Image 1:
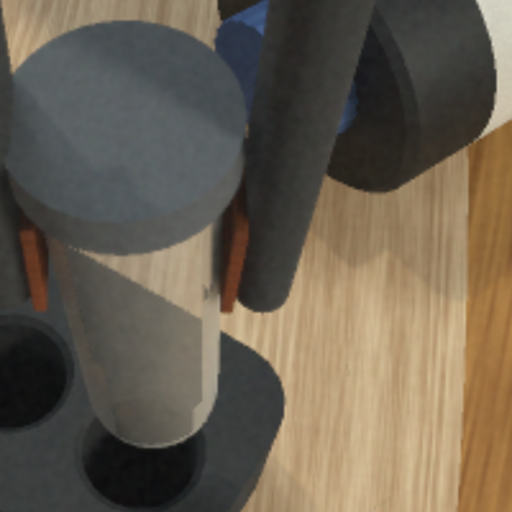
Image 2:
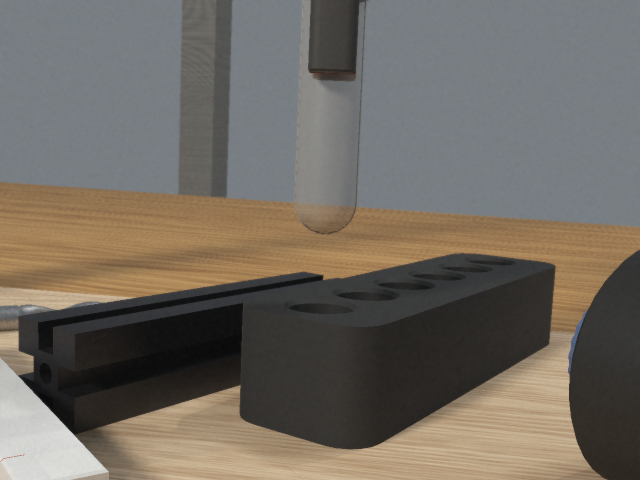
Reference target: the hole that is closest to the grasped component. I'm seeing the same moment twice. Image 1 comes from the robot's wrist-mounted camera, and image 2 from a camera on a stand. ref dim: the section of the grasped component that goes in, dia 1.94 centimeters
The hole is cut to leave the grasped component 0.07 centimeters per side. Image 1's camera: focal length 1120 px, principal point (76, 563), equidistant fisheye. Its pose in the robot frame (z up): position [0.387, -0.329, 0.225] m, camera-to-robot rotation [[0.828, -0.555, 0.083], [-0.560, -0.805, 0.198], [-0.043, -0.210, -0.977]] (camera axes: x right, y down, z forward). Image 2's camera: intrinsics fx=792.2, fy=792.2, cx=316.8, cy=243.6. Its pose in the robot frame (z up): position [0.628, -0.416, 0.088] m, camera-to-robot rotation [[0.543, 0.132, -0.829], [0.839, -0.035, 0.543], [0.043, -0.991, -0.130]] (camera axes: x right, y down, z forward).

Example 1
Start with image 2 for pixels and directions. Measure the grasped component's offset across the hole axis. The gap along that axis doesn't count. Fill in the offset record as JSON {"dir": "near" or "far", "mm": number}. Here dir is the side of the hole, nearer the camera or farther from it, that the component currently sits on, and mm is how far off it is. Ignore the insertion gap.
{"dir": "near", "mm": 2.1}

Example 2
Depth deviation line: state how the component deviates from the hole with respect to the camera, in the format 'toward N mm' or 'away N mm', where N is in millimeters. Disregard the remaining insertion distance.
toward 2.1 mm

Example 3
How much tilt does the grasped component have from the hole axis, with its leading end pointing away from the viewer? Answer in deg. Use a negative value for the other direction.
-4

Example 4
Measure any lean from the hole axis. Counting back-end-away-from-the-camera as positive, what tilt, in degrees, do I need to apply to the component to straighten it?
-4 degrees

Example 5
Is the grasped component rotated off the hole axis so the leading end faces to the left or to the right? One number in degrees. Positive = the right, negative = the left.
0

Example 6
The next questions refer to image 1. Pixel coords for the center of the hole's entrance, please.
(139, 450)

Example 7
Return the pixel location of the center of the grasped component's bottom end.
(155, 405)

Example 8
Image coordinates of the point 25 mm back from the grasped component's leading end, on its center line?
(147, 342)

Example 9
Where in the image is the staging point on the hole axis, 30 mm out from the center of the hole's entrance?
(142, 389)

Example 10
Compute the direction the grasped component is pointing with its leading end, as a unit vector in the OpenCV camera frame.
[0.10, 0.21, 0.97]

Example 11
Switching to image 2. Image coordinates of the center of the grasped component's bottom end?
(324, 233)

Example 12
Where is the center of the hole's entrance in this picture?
(321, 305)

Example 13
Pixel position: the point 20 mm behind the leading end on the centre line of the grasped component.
(327, 168)

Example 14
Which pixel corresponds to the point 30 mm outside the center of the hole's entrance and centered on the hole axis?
(325, 211)

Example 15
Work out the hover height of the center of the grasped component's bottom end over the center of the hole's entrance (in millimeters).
23.2 mm

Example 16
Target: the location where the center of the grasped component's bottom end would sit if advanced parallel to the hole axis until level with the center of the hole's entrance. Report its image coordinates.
(320, 307)

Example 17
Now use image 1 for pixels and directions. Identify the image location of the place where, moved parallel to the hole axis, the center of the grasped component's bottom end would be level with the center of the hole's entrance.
(151, 450)
